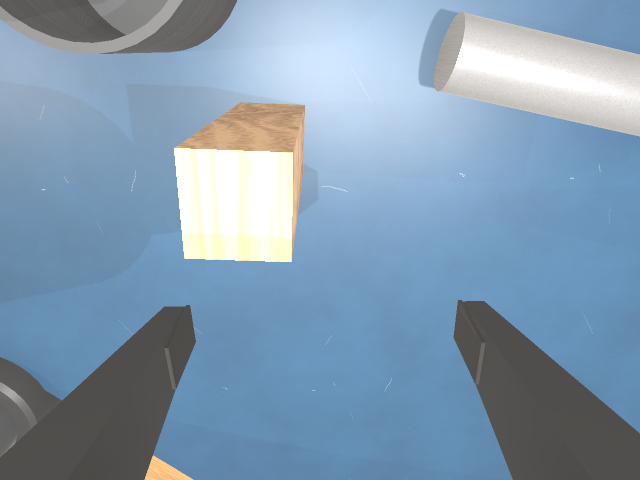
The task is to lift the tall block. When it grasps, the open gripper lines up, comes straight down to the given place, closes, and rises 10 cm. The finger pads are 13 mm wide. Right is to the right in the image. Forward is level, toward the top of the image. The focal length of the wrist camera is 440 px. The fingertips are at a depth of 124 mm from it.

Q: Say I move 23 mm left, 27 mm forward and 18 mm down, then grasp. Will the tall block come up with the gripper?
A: No.

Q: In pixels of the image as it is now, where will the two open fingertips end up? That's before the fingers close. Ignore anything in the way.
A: (120, 212) and (370, 207)

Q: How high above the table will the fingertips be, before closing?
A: 120 mm

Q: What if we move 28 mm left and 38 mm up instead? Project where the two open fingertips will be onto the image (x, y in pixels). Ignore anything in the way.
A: (3, 432) and (369, 426)

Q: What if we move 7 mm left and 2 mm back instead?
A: (171, 330) and (431, 326)
